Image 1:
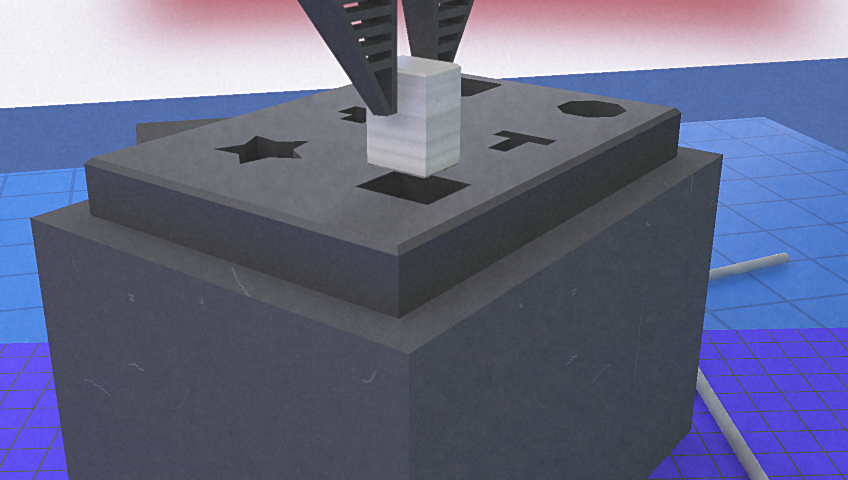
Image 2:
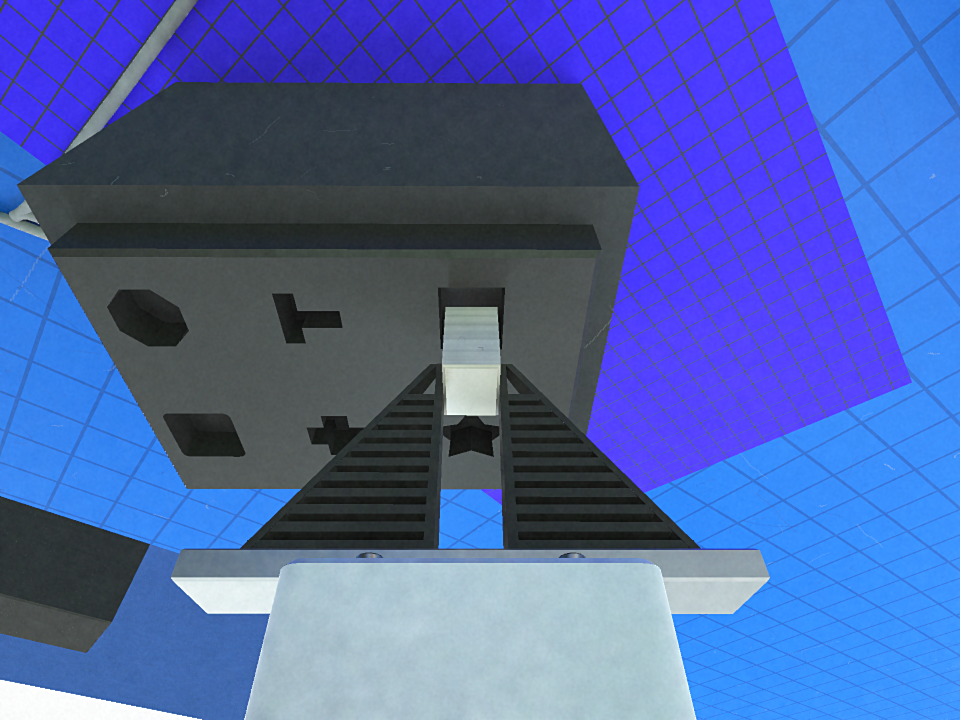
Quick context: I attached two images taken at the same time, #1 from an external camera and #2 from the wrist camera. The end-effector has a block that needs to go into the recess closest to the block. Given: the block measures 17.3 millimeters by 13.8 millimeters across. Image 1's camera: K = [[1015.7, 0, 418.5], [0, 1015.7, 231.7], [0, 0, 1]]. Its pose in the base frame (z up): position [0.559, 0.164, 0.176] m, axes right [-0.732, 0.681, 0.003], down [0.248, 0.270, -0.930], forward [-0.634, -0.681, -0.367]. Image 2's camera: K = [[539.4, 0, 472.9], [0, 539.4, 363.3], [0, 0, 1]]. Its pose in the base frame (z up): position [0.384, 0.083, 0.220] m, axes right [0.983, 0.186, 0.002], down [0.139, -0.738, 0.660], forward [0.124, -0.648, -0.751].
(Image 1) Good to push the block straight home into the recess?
Yes. It's lined up and straight, so push it straight in.
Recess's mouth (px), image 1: (413, 185)
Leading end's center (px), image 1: (413, 165)
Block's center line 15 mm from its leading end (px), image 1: (413, 104)
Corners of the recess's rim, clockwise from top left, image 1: (354, 186), (400, 167), (472, 184), (427, 205)
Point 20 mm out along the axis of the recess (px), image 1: (413, 104)
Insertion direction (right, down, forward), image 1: [0.00, 0.93, 0.37]
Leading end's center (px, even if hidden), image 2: (471, 330)
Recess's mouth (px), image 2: (471, 319)
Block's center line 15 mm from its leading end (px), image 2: (471, 366)
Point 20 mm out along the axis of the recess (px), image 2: (471, 366)
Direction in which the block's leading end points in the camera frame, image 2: [0.00, -0.66, 0.75]
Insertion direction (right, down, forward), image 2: [0.00, -0.66, 0.75]
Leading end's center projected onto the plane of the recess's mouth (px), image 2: (471, 319)
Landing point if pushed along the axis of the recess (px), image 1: (413, 185)
